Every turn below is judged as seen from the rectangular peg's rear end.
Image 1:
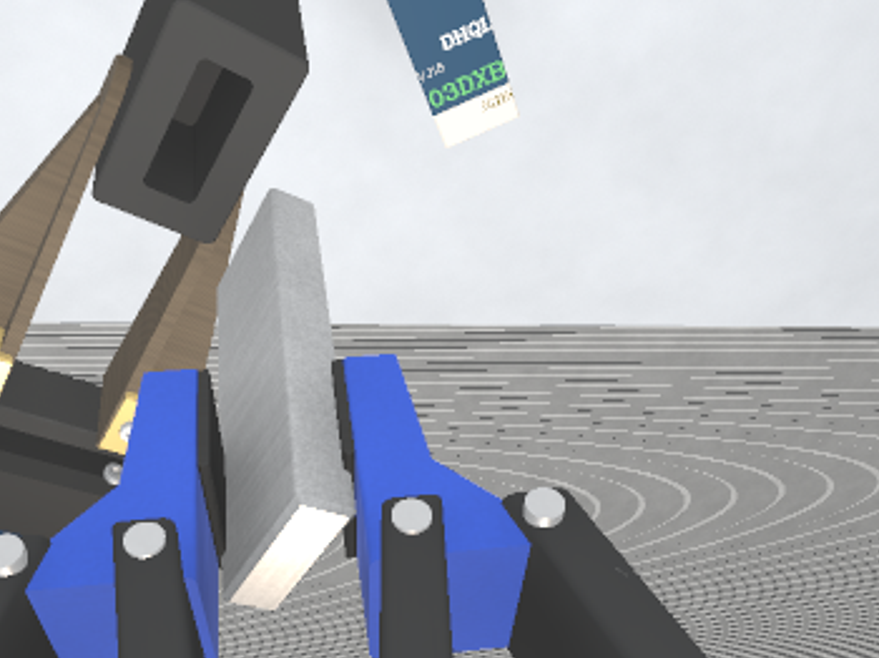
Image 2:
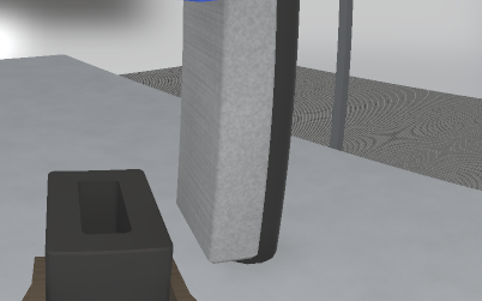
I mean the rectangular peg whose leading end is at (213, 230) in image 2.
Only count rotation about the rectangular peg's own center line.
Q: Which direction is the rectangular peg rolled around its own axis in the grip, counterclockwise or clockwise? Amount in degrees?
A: Clockwise, 29°
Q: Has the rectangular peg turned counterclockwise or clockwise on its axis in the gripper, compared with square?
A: Clockwise
